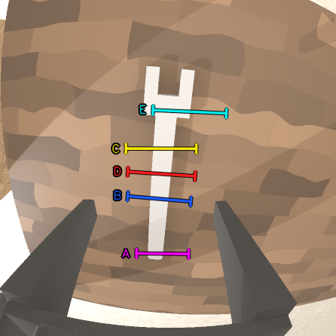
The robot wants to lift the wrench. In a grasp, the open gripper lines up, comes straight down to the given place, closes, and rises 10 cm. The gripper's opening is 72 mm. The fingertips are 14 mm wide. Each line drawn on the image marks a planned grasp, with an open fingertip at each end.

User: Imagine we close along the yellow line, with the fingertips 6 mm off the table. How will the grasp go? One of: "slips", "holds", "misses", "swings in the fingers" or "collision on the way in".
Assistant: holds
